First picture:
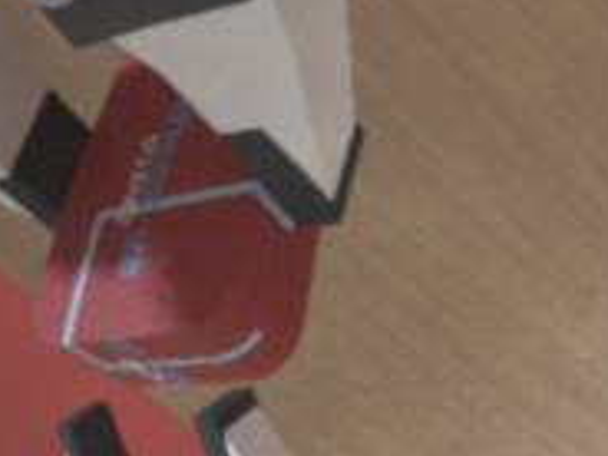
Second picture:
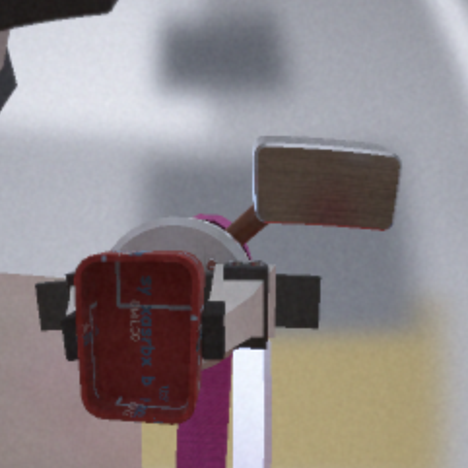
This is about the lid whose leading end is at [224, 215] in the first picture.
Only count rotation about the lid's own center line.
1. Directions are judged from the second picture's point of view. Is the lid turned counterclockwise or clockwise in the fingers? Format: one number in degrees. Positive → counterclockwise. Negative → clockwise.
-3
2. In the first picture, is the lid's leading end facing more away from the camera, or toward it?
away
